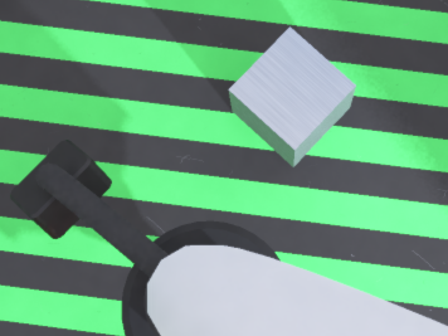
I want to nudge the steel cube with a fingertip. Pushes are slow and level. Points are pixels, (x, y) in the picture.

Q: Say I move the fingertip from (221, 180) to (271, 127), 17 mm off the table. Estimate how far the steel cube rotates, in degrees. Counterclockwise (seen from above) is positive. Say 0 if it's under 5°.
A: 0
